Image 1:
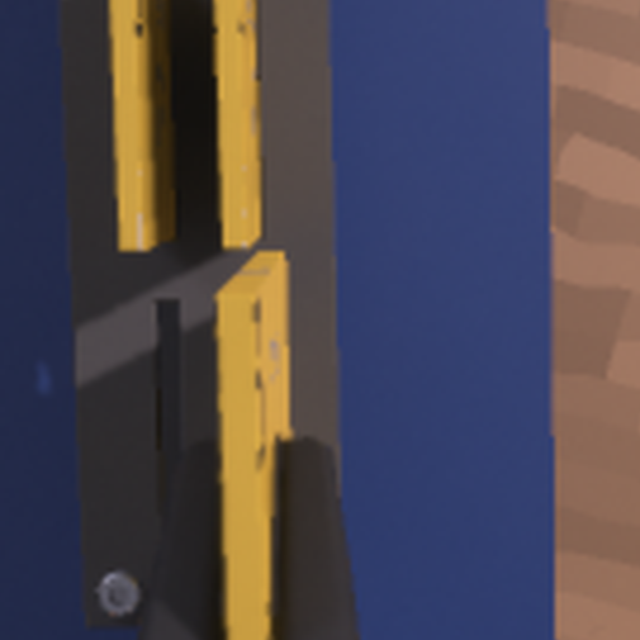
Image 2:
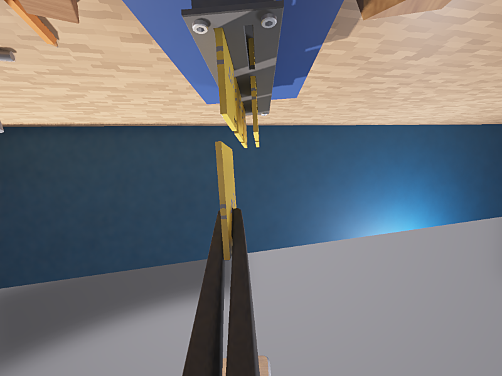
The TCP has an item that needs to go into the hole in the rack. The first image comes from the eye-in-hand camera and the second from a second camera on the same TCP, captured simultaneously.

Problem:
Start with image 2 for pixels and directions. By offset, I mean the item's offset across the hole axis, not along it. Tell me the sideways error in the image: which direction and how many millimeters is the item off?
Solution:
Left, 16.3 mm
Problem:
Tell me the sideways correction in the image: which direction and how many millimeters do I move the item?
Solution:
Right, 16.3 mm
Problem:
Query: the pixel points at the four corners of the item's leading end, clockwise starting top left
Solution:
(215, 141), (221, 141), (232, 149), (227, 149)
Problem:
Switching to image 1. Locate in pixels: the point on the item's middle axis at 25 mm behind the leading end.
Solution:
(265, 464)
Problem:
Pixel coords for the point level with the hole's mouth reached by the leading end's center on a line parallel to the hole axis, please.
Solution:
(287, 368)
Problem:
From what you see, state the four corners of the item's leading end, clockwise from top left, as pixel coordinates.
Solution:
(259, 251), (285, 251), (294, 586), (269, 587)
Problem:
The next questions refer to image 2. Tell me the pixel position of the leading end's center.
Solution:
(224, 146)
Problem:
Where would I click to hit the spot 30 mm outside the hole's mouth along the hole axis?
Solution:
(253, 113)
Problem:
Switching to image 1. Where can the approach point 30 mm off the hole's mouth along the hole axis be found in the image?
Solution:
(145, 480)
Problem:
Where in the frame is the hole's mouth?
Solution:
(171, 436)
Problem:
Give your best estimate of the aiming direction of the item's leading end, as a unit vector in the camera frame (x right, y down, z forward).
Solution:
[-0.03, -0.09, 1.00]
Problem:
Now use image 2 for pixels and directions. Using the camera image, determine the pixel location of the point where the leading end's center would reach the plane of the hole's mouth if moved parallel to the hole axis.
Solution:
(219, 63)
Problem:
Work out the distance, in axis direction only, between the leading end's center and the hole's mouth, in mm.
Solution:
44.3
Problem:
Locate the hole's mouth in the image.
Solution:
(250, 51)
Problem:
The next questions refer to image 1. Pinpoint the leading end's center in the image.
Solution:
(277, 420)
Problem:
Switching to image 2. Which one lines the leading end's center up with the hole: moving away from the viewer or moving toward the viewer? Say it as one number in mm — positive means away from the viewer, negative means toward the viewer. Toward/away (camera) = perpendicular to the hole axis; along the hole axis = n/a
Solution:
-10.9
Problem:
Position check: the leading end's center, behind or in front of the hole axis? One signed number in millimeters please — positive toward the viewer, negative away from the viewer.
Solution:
-10.9
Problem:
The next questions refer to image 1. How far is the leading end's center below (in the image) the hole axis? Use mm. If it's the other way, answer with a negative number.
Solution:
-9.8
